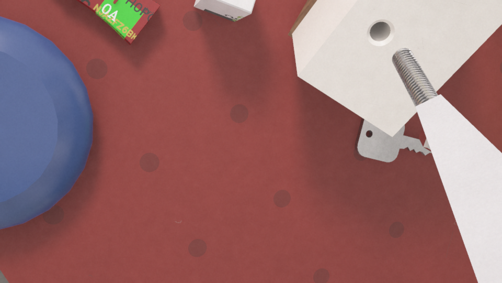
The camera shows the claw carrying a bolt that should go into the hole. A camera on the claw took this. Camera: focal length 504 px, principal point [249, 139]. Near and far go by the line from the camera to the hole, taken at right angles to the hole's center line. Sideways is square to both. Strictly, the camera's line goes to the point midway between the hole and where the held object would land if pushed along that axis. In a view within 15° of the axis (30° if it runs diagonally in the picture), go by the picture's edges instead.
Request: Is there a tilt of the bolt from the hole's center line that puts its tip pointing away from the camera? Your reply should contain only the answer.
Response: no
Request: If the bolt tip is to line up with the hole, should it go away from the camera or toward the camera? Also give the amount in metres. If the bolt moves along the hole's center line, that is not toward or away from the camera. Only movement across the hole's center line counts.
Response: toward, 0.0043 m
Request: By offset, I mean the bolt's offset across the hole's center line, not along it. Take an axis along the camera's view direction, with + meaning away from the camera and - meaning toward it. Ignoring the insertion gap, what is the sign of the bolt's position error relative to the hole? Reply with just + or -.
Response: +
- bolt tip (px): [402, 57]
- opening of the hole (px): [380, 32]
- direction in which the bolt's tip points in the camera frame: [-0.04, -0.63, 0.78]
